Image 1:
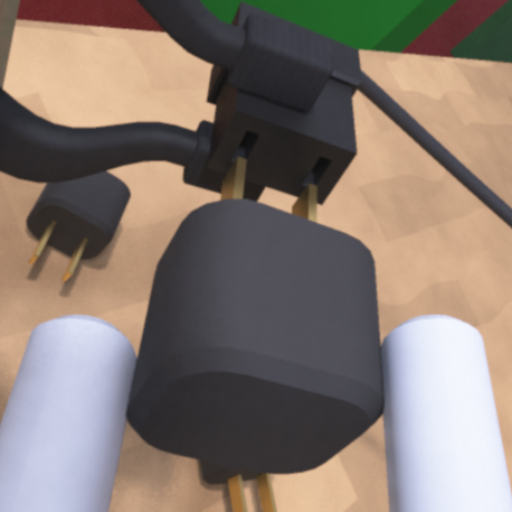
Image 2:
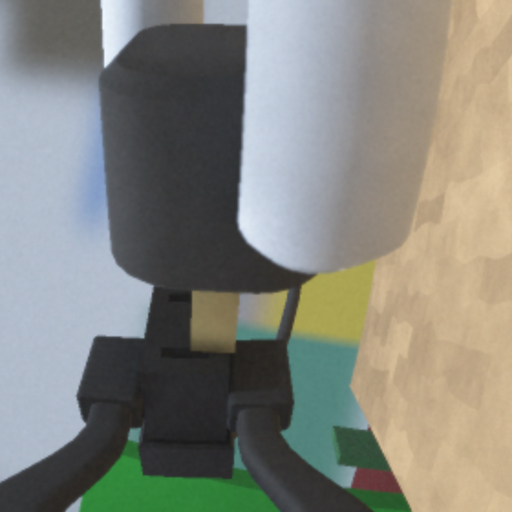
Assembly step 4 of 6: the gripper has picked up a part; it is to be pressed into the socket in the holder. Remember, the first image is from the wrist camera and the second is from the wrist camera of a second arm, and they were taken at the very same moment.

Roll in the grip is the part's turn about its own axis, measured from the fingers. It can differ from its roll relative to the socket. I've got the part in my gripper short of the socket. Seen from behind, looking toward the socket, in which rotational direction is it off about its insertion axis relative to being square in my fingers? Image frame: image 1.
Clockwise
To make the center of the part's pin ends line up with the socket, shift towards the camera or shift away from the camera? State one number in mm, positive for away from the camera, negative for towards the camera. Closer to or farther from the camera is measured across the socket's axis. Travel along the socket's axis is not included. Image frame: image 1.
-3.9
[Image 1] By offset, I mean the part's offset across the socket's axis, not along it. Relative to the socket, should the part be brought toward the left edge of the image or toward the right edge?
It should be brought toward the right edge.
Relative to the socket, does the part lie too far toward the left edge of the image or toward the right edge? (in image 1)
It lies too far toward the left edge.
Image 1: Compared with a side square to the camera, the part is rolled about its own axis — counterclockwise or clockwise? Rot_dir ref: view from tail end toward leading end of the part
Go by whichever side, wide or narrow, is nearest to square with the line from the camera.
Clockwise
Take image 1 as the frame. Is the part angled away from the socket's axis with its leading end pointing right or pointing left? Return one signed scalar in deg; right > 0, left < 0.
1
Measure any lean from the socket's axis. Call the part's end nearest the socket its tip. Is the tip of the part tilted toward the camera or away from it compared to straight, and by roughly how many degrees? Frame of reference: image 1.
Toward the camera, 2°
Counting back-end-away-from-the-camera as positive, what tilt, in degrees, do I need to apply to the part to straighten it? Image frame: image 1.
-2 degrees
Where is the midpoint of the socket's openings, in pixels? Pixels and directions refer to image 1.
(281, 160)
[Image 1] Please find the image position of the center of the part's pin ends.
(270, 182)
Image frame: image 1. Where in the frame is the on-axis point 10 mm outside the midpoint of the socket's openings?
(280, 204)
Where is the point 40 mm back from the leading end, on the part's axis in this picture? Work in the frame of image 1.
(254, 406)
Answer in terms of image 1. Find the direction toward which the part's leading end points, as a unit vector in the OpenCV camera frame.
[0.00, -0.73, 0.68]
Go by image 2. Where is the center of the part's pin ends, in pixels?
(215, 320)
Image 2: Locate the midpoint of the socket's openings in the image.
(187, 323)
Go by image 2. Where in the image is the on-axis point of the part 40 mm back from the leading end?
(226, 69)
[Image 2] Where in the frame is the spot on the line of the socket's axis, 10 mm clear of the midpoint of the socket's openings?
(185, 275)
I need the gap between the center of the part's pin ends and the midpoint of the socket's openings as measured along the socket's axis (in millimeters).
1.0 mm
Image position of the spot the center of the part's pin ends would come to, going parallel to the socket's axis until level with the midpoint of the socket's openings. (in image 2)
(215, 325)
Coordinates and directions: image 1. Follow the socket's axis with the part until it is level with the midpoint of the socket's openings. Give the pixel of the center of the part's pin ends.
(270, 178)
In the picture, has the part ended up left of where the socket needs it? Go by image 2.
No
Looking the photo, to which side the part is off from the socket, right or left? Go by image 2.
Right
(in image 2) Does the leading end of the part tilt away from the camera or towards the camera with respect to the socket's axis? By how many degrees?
Away, 1°
